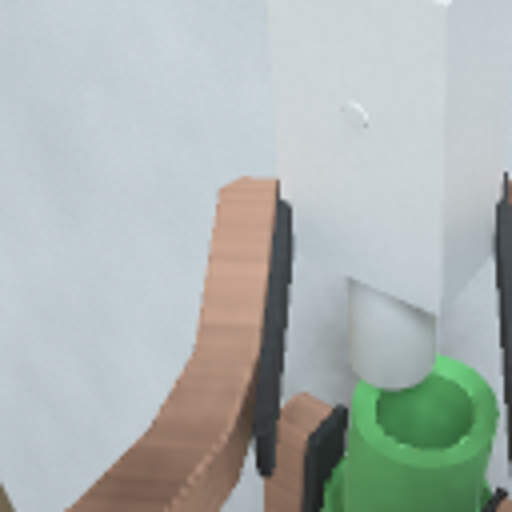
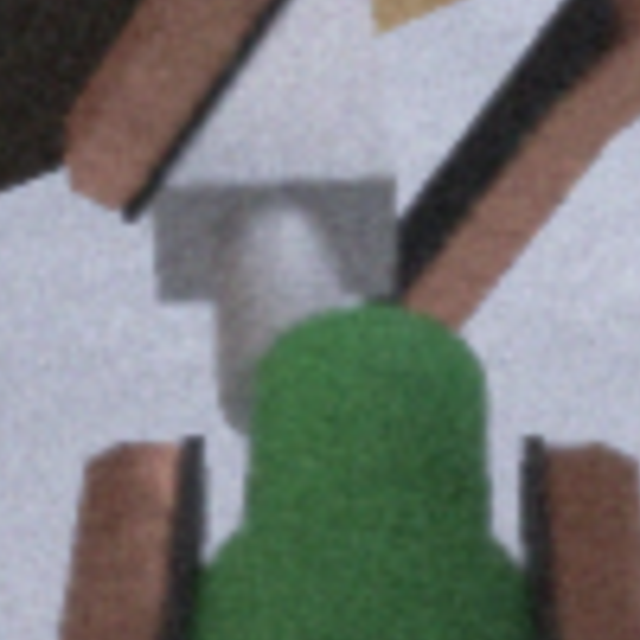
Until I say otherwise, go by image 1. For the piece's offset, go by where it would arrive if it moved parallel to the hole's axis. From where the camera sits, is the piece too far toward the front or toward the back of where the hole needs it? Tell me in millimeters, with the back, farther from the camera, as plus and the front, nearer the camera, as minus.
+3.6 mm
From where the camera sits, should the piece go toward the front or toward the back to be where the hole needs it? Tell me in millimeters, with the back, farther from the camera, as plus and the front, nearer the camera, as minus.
-3.6 mm
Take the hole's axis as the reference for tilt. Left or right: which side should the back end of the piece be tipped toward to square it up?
Right
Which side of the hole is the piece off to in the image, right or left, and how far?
Left, 3.2 mm
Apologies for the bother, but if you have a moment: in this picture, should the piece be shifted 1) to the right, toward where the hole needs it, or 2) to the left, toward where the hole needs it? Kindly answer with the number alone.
1
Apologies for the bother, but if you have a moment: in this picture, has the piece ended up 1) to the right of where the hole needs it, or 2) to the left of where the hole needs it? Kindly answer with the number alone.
2
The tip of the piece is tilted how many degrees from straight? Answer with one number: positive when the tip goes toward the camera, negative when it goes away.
+2°
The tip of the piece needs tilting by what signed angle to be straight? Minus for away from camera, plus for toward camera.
-2°
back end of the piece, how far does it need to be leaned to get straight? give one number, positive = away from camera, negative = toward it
-2°
